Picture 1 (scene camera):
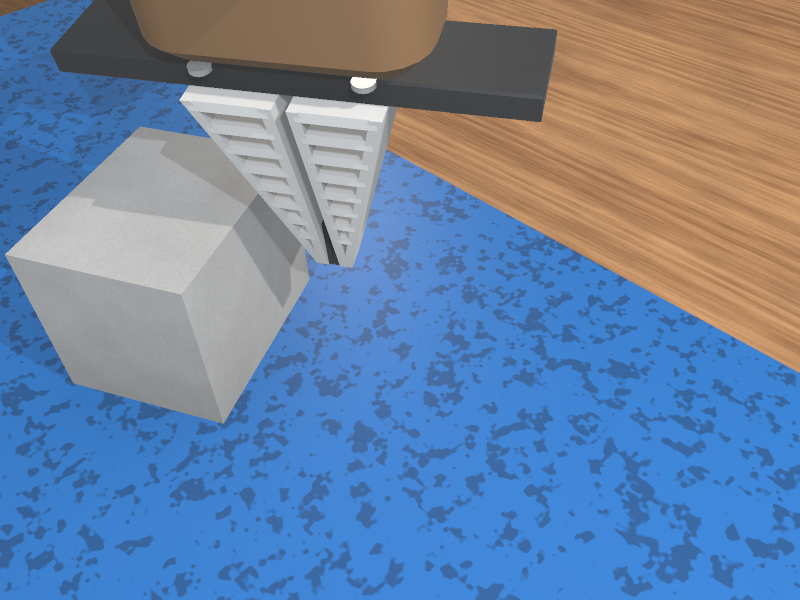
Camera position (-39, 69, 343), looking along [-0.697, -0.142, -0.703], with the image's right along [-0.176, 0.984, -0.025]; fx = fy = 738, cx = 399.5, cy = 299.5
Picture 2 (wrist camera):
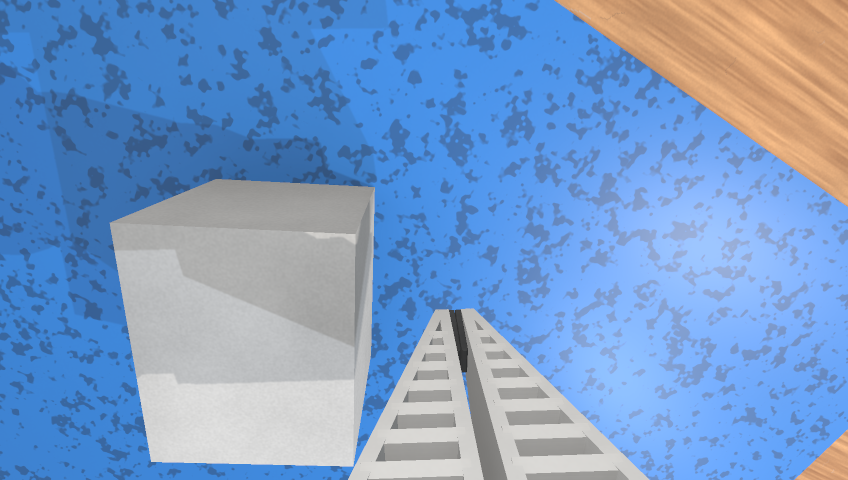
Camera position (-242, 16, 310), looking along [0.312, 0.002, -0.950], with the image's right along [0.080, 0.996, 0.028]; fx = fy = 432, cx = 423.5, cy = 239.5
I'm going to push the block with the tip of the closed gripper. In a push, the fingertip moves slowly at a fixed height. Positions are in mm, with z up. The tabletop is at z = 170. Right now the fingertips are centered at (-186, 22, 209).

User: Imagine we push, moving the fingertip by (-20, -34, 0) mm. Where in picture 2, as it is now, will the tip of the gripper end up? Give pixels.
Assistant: (314, 259)

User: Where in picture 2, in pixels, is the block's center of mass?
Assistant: (277, 306)

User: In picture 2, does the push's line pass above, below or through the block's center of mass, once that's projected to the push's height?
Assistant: Above it

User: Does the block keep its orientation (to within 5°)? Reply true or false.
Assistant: false
